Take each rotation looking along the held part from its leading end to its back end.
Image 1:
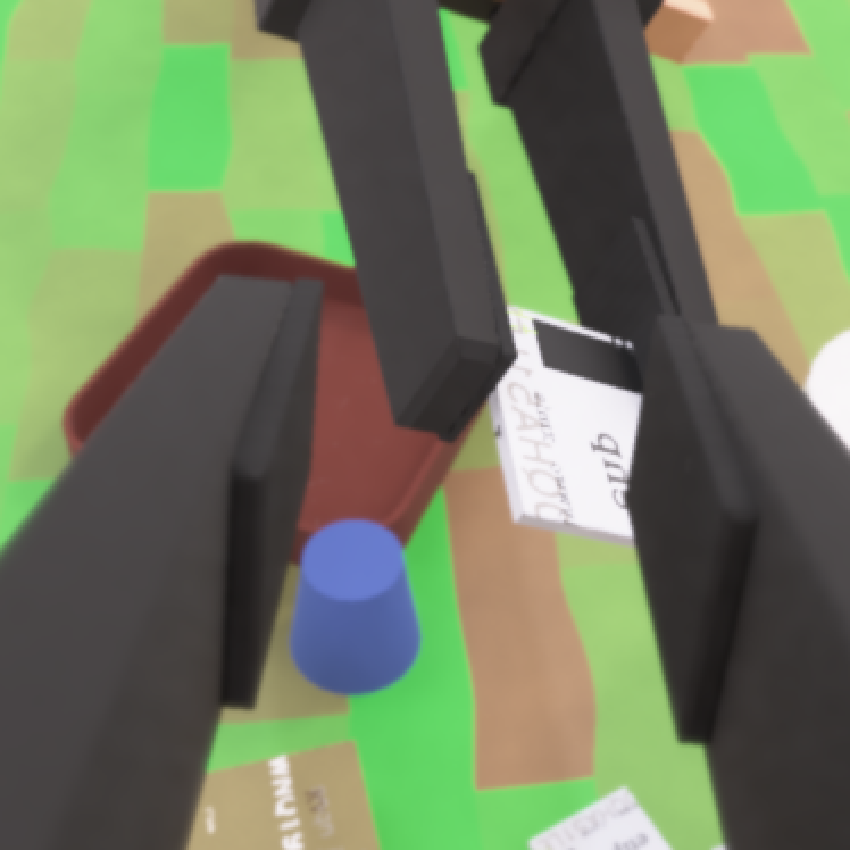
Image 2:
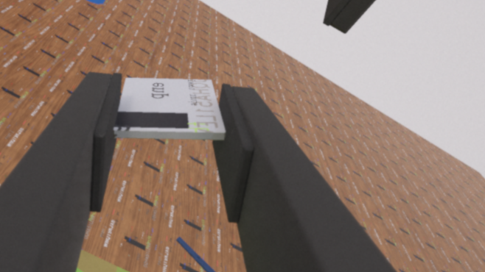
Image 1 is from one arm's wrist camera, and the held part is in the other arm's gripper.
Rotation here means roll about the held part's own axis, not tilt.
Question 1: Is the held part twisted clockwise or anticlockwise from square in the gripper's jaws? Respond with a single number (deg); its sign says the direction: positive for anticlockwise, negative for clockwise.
-4.6
